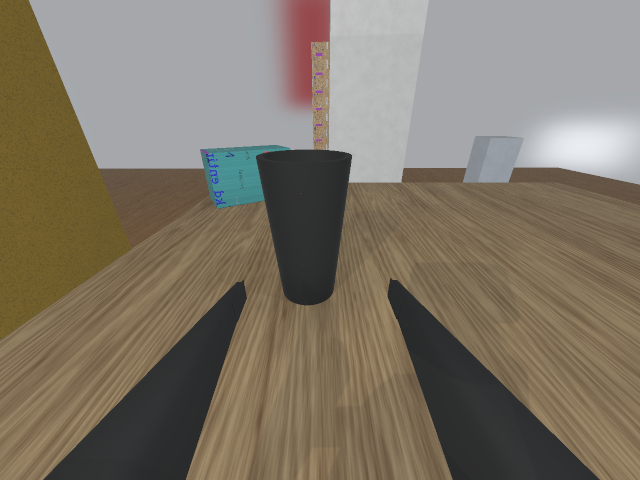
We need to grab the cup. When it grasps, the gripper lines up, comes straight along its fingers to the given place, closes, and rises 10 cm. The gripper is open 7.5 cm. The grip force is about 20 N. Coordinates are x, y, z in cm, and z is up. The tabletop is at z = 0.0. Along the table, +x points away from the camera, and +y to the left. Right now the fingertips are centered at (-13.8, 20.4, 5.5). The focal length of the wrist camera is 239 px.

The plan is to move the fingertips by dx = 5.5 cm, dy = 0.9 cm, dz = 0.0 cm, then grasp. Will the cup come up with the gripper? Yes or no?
No

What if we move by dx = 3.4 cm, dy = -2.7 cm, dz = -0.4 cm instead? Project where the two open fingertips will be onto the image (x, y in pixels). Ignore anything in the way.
(301, 261) and (415, 260)

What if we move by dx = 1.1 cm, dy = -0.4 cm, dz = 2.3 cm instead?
(251, 239) and (396, 238)

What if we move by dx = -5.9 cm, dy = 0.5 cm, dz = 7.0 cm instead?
(60, 183) and (496, 180)

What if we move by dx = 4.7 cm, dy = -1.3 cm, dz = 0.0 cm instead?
(282, 246) and (389, 245)
